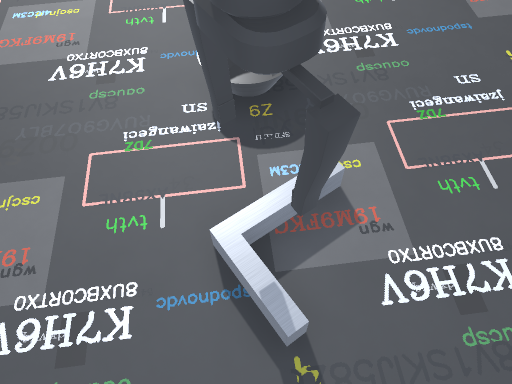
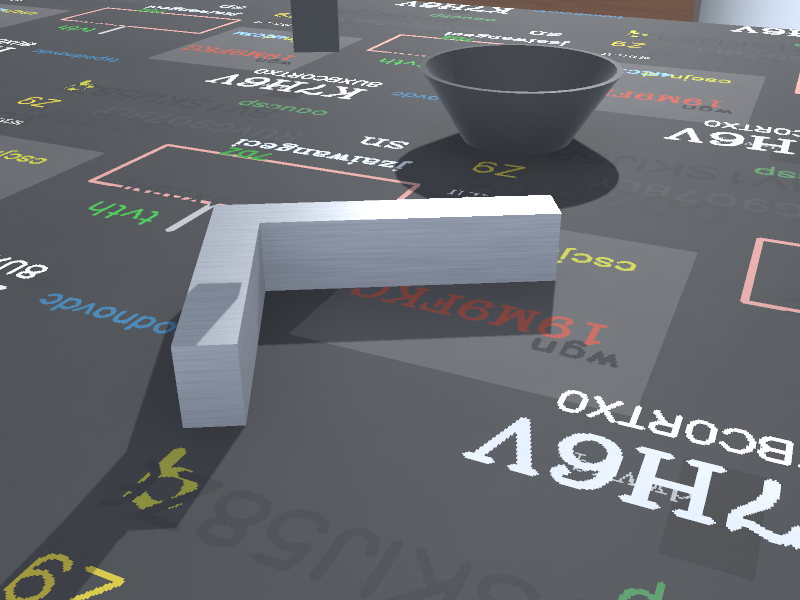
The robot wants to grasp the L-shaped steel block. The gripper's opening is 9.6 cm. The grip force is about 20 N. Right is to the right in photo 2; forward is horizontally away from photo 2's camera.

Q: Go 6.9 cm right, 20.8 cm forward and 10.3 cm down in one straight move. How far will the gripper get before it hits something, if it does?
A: About 16.0 cm
